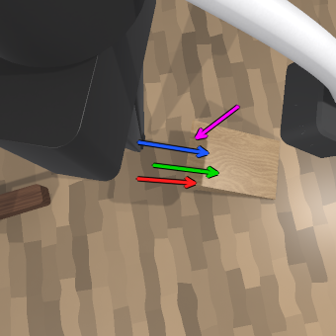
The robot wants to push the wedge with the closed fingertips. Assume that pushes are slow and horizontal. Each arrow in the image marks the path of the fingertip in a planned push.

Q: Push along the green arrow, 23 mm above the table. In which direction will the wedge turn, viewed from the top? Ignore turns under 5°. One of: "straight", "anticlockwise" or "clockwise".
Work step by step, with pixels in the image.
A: The push goes from (154, 165) to (216, 173).
In the image, it goes mostly right.
The center of mass is at (221, 160). Projected to the push's height, it's at (223, 156).
The push's line passes below the center of mass.
Pushing right, below the center of mass, turns it counterclockwise.
Answer: anticlockwise
